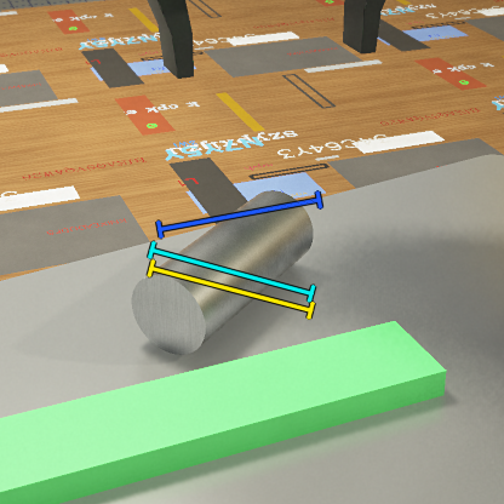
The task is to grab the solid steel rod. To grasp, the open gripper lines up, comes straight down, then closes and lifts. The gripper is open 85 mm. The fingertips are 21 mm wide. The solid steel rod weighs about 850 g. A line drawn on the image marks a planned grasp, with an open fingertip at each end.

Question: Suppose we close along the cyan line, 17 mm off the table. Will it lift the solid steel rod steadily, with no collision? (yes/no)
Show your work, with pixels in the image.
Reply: Open fingertips: (151, 250) and (311, 293)
Way in: clear.
The fingers overlap it by 21 mm from their tips.
Width at the pads: 37 mm
Once gripped, the pads press on it head-on.
Weight: about 850 g
Center of mass: (227, 267), 0 mm horizontally from the middle of where it's gripped
The pads can hold that.
Answer: yes
